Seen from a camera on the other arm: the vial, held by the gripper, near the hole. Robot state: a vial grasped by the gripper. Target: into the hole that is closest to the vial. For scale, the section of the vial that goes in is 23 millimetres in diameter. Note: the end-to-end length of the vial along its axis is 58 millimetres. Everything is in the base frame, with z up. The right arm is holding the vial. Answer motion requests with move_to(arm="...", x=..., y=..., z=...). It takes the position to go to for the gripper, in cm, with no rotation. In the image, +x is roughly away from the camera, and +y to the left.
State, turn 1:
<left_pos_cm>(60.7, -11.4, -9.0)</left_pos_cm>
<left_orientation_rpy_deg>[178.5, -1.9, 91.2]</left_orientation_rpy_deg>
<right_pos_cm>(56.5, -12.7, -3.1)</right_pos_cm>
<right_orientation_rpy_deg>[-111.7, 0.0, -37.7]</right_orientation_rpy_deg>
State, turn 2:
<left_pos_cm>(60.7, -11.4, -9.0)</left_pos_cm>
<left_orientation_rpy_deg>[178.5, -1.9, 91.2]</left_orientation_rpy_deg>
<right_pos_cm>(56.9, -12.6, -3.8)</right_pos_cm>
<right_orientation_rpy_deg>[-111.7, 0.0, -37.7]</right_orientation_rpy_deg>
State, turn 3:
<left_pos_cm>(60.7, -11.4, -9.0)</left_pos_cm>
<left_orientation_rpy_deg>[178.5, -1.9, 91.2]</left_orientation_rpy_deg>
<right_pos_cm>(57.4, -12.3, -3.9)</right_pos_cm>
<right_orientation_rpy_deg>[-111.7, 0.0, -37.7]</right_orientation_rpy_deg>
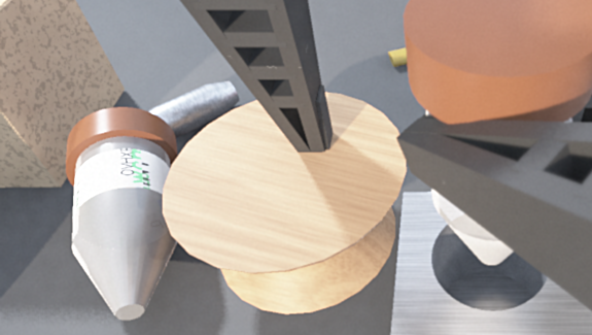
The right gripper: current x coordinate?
57.4 cm

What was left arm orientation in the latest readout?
[178.5, -1.9, 91.2]

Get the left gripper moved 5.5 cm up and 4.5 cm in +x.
move_to(arm="left", x=65.2, y=-11.4, z=-3.5)

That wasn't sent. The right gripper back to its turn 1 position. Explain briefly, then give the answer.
Now at (57.4, -12.3, -3.9)
Move by (-0.9, -0.4, 0.8)
x: 57.4 - 0.9 = 56.5
y: -12.3 - 0.4 = -12.7
z: -3.9 + 0.8 = -3.1
Answer: move_to(arm="right", x=56.5, y=-12.7, z=-3.1)

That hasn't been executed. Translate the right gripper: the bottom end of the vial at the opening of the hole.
move_to(arm="right", x=57.3, y=-12.3, z=-3.9)
